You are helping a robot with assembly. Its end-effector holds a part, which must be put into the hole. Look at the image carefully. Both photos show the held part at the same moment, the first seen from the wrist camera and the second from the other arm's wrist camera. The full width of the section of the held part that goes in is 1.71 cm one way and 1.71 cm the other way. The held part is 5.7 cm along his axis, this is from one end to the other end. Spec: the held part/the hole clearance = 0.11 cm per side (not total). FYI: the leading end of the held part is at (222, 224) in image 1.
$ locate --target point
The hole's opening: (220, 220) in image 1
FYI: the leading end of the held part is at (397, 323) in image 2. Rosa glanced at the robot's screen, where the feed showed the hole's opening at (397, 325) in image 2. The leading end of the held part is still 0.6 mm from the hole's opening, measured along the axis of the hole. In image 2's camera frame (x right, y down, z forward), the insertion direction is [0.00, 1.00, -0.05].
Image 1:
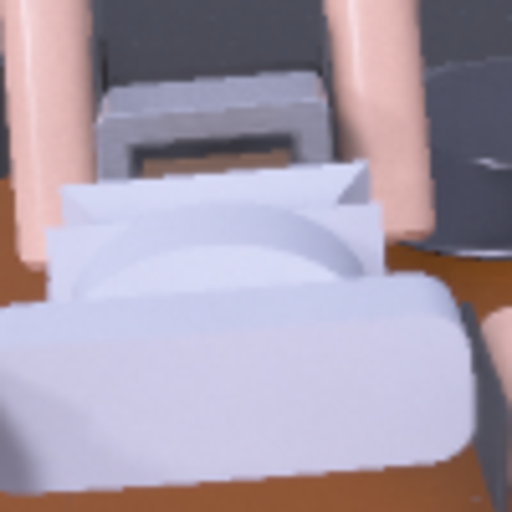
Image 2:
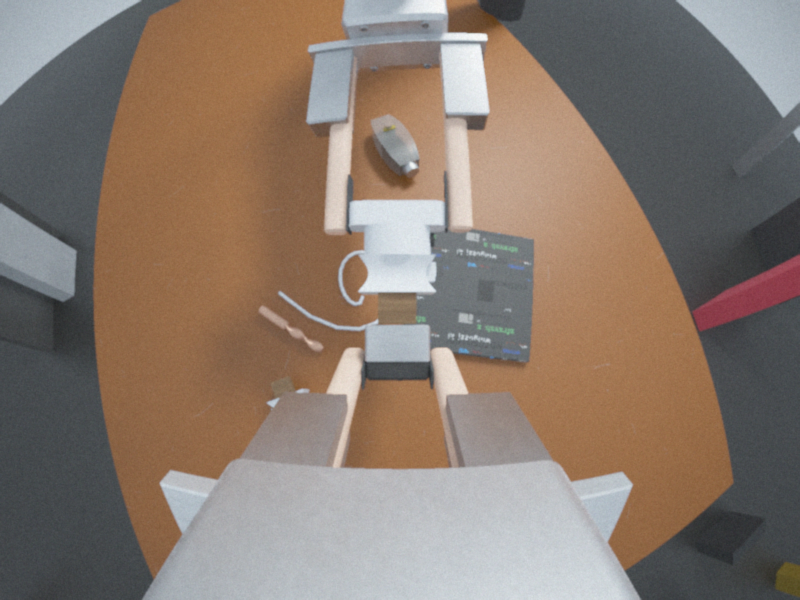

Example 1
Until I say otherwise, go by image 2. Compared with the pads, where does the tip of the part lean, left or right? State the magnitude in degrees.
0°
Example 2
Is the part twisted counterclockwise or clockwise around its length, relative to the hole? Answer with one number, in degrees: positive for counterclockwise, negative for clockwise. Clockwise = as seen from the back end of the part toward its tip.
0
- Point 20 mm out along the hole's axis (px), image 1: (219, 273)
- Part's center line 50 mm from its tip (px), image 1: (219, 377)
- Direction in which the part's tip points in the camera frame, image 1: [-0.04, -0.19, 0.98]
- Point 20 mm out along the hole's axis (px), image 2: (397, 282)
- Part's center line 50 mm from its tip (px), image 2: (397, 219)
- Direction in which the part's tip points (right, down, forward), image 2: [0.00, 1.00, -0.05]
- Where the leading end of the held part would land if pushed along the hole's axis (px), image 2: (397, 325)
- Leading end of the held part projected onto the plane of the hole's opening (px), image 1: (222, 222)
